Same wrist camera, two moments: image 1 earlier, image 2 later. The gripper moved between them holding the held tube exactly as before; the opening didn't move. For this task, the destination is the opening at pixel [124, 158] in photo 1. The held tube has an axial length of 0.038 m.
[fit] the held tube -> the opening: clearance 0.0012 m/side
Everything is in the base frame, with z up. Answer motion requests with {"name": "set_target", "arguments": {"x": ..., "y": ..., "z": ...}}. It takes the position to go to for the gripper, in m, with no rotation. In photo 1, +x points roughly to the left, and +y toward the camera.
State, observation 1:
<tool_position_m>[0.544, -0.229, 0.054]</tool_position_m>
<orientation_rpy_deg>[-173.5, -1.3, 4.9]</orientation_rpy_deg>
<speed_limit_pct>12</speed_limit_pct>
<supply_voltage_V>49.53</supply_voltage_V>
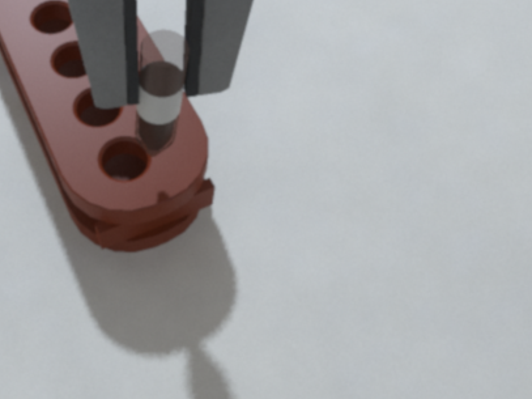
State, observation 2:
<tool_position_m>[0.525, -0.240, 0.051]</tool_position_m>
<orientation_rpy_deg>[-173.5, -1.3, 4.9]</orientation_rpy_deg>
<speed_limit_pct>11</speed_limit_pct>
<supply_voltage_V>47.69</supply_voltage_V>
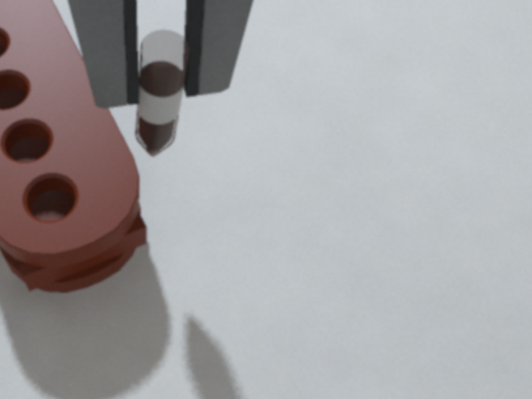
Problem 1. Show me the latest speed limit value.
11%

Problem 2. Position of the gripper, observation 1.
[0.544, -0.229, 0.054]
